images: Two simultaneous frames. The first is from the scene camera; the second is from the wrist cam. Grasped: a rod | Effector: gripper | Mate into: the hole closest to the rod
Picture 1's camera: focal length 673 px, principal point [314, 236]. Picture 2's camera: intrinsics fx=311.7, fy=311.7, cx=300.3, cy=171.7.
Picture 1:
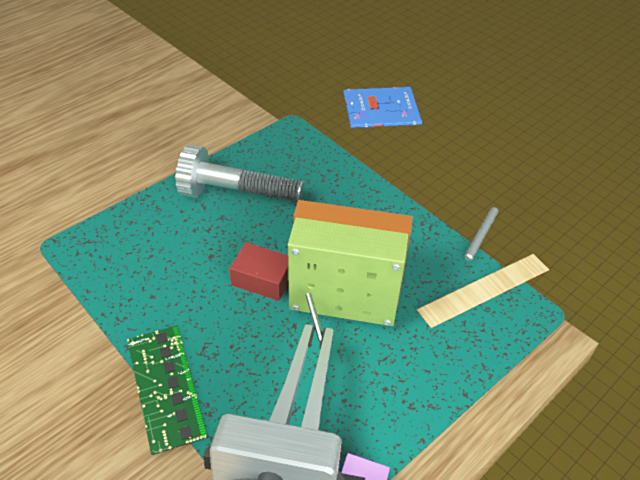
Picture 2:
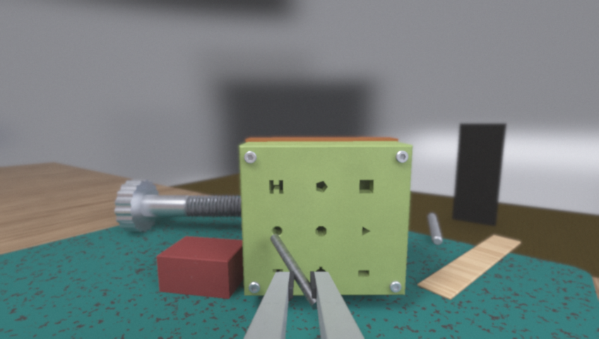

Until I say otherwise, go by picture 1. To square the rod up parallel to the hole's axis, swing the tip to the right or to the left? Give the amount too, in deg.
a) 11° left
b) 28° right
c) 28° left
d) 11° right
b
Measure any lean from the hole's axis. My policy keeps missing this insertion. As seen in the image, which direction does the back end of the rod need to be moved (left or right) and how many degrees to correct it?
Left, 28 degrees
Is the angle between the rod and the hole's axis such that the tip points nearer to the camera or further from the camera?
Nearer
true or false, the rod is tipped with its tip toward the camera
true
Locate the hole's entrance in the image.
[311, 285]
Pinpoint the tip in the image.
[308, 294]
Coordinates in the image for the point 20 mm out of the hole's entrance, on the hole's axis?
[306, 306]
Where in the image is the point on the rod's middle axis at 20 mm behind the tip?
[315, 318]
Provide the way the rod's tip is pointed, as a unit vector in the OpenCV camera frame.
[-0.27, -0.87, 0.42]
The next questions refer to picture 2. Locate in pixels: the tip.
[274, 237]
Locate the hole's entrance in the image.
[277, 231]
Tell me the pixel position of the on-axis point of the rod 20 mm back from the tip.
[292, 265]
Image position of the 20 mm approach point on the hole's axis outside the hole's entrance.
[273, 247]
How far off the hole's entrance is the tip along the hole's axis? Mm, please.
8.0 mm
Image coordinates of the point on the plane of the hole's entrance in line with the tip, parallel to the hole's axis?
[275, 231]
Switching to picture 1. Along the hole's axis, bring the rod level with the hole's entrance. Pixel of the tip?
[310, 285]
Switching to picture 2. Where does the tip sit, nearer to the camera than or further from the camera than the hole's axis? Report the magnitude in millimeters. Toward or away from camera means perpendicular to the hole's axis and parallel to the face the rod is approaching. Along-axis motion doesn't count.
Further, 0.3 mm
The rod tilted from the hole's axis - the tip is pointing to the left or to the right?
Left
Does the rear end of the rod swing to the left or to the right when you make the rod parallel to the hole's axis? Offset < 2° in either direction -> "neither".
Left
